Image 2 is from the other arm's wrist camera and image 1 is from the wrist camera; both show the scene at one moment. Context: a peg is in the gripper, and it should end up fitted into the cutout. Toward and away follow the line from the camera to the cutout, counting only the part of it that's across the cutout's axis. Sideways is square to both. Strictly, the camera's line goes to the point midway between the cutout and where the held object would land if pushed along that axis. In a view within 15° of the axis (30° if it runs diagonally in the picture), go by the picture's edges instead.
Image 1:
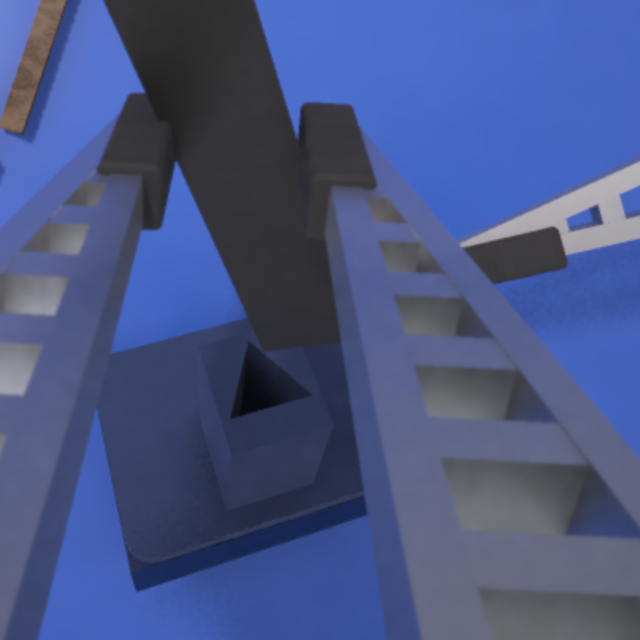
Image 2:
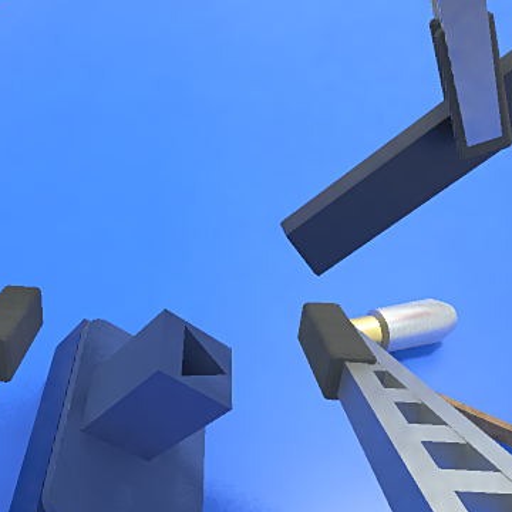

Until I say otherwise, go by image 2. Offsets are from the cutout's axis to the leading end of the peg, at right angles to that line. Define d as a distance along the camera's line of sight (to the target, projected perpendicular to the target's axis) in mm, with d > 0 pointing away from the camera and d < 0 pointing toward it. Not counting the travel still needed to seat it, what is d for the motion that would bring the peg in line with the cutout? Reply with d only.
7.0
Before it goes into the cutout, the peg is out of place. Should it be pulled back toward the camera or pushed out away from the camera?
Pushed out
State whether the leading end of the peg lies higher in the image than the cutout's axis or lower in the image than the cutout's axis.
Higher
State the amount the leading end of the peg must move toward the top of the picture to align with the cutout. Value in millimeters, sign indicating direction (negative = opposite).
-7.3
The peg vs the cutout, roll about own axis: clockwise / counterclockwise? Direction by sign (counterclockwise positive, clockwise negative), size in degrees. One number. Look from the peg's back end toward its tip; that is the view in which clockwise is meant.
-19.6
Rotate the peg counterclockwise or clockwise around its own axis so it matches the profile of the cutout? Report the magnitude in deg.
19.6° counterclockwise
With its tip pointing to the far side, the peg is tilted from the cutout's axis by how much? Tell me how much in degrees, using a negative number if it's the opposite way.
-19.9
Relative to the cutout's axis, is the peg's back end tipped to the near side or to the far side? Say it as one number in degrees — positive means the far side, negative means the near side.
19.9
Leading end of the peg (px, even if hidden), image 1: (310, 324)
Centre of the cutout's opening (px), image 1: (263, 384)
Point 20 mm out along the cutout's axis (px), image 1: (270, 341)
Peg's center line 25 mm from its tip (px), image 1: (273, 222)
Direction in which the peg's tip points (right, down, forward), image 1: [0.28, 0.72, 0.64]
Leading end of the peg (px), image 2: (293, 245)
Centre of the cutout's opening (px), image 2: (198, 358)
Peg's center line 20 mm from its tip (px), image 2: (375, 186)
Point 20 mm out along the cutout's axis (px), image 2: (248, 320)
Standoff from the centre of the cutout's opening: 44.4 mm
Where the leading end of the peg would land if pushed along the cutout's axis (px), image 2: (169, 346)
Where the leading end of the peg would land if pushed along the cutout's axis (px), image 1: (286, 425)
